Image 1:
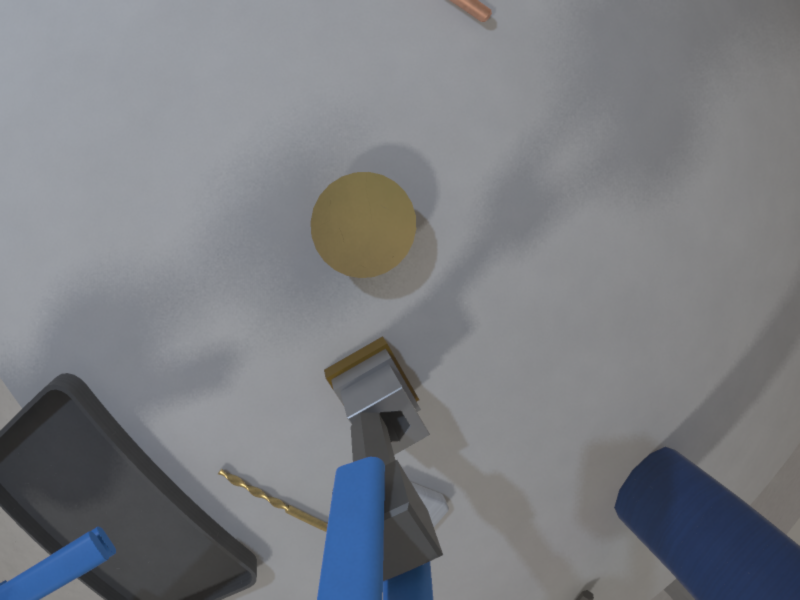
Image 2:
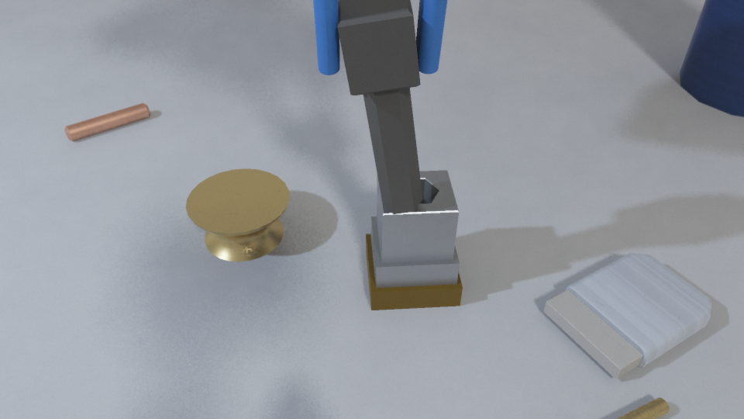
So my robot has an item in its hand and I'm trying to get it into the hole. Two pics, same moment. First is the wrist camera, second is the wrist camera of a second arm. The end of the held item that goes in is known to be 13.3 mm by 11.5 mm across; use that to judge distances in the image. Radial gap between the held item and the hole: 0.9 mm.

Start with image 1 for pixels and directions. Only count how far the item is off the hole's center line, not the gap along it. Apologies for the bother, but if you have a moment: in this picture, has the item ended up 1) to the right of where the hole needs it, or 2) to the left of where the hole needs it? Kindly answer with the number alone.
2

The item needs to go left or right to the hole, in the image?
Right

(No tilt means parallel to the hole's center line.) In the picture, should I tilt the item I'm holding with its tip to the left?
Yes

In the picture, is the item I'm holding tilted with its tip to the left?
No

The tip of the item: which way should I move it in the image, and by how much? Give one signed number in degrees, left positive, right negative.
4°

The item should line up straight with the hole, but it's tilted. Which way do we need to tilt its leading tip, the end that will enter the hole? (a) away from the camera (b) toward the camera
b

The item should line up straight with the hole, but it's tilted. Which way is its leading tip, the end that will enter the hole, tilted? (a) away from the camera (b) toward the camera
a

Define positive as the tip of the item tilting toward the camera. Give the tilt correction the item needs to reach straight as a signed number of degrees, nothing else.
8

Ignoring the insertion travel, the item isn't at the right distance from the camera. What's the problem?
It's too close to the camera.
